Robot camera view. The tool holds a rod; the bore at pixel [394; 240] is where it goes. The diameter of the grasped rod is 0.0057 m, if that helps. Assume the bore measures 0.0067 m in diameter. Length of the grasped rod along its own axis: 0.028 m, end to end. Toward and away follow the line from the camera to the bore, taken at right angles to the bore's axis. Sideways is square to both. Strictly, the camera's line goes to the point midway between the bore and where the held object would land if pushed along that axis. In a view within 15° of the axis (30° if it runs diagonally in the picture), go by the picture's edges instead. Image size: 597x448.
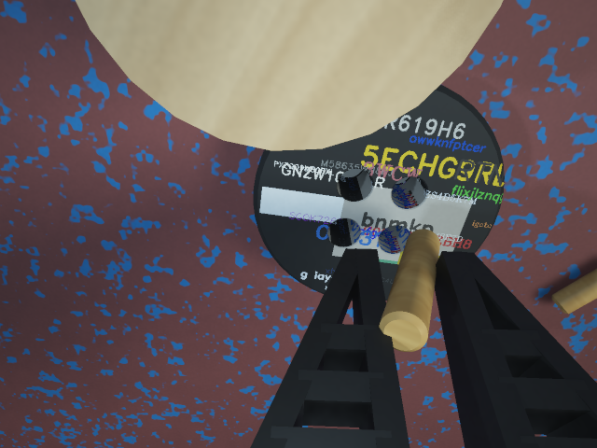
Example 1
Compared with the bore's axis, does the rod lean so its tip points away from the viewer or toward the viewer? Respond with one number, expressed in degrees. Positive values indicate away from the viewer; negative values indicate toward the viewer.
15
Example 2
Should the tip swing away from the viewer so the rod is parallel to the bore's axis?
no
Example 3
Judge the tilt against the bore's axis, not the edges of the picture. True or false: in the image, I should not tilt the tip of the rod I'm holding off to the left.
False
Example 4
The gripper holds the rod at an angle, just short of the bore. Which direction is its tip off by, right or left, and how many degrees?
Right, 15 degrees
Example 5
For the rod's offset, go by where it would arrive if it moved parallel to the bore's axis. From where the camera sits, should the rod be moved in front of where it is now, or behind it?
behind
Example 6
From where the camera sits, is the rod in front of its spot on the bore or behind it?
in front
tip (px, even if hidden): (423, 242)
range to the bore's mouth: 8.2 cm
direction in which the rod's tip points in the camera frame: [0.37, -0.36, 0.86]
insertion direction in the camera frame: [0.03, -0.49, 0.87]
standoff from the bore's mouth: 7.9 mm
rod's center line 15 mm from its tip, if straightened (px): (449, 295)
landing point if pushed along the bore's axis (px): (413, 221)
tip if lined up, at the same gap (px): (403, 262)
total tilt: 21°
